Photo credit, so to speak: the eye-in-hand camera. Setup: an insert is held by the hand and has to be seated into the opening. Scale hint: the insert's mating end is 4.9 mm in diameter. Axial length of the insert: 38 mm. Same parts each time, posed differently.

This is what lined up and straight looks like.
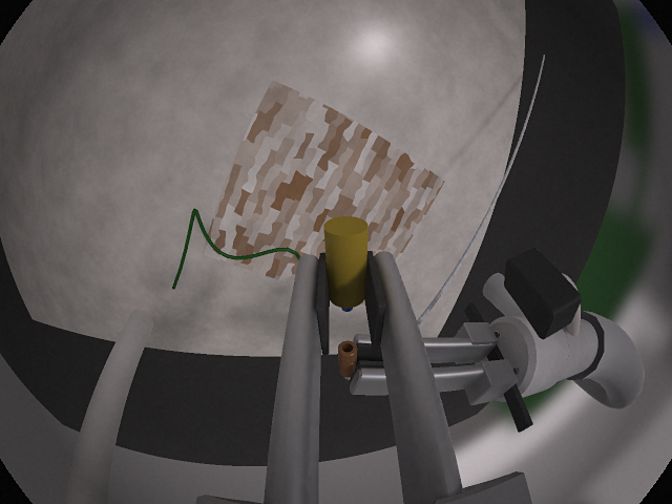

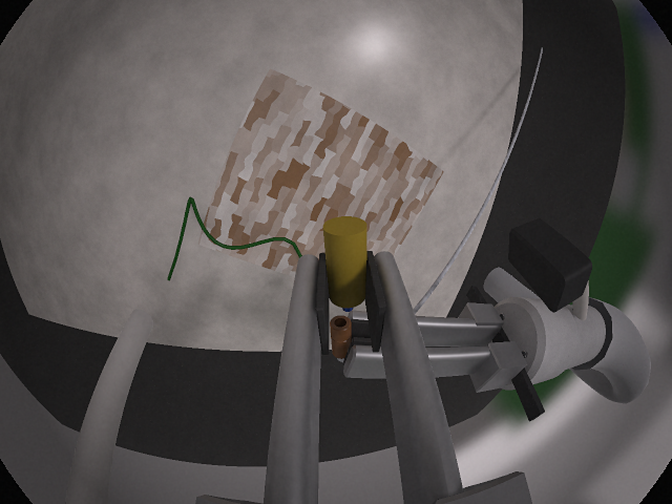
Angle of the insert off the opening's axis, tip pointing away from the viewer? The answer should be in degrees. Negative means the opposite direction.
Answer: 0

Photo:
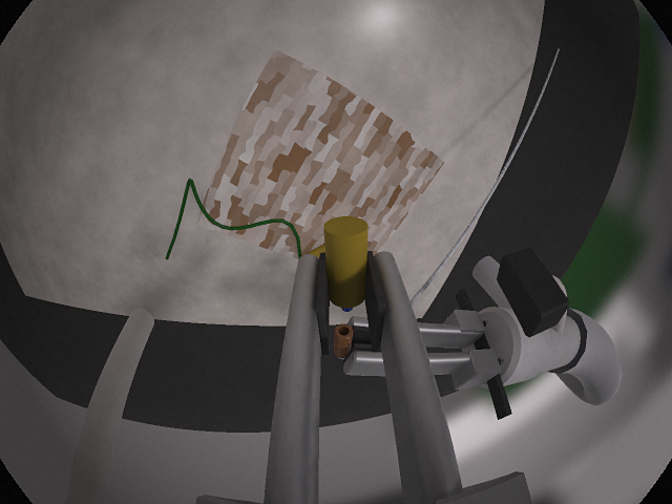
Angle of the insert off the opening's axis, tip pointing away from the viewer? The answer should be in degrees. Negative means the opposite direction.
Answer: -7

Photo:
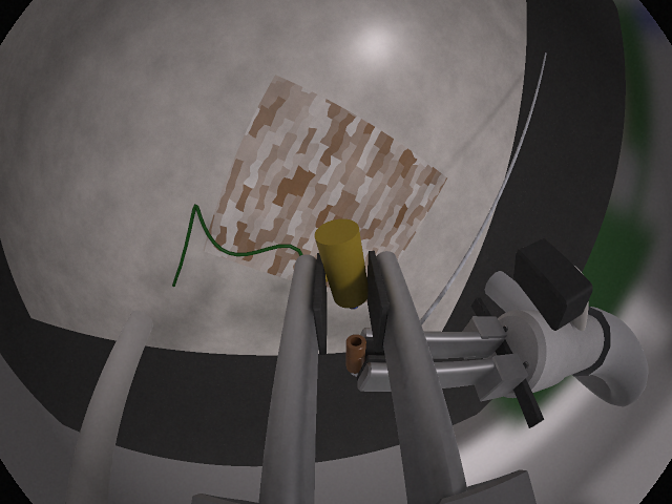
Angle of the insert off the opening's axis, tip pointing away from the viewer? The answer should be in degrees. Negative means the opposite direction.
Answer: +7

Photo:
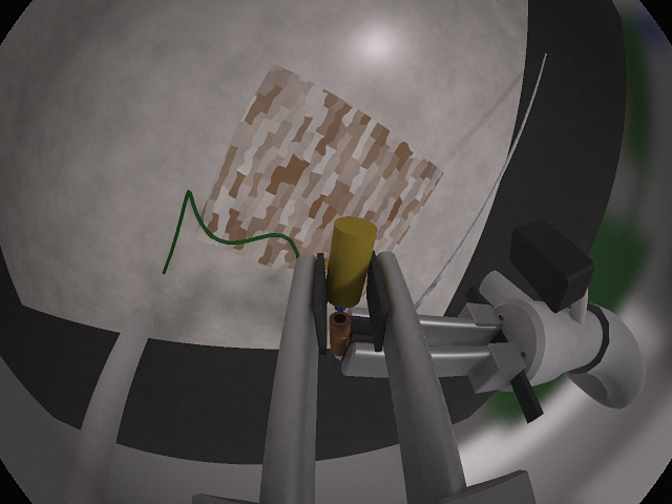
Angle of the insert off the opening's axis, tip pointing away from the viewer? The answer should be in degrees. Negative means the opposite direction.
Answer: -1
